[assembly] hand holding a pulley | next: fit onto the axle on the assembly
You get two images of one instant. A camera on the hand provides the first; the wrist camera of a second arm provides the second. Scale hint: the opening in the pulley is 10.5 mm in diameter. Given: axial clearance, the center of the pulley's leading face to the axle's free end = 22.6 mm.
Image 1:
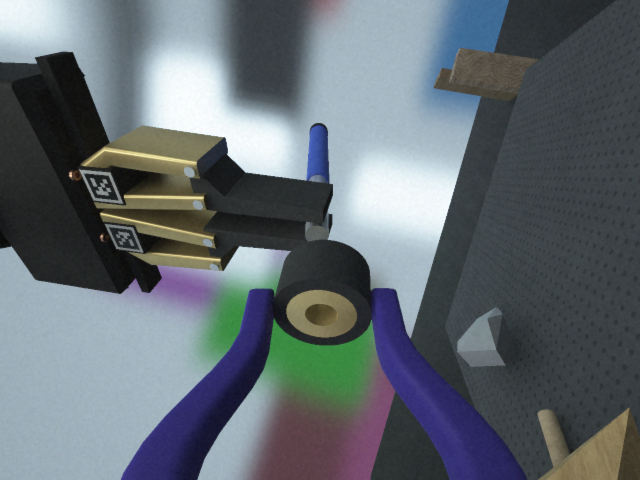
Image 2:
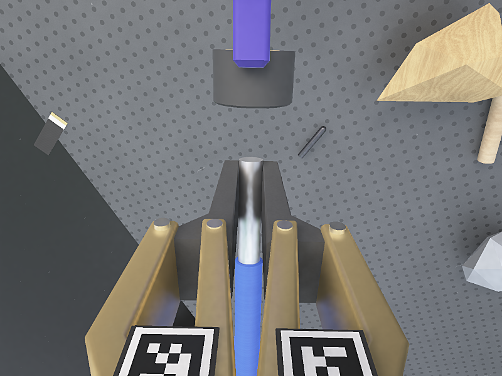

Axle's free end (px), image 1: (316, 235)
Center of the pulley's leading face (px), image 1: (326, 273)
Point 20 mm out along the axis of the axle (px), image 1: (316, 267)
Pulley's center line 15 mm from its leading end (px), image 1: (322, 304)
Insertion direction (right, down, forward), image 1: [0.00, -0.61, 0.80]
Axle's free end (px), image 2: (251, 159)
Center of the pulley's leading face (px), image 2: (252, 102)
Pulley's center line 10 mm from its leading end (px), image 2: (253, 76)
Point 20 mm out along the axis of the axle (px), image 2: (252, 109)
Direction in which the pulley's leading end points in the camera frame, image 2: [-0.02, 0.93, 0.37]
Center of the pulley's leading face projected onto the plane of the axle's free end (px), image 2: (251, 157)
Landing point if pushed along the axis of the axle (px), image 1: (325, 235)

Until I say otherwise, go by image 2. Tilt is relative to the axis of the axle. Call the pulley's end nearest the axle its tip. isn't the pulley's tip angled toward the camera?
no

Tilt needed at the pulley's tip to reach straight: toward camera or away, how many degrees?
Toward, 5.1°

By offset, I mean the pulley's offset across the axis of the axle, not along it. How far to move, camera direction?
3.6 mm toward the camera.

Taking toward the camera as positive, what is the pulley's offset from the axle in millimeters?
-3.6 mm

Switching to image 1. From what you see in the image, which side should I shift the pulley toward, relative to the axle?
The left

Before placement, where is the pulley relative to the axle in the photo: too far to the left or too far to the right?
It's too far to the right.
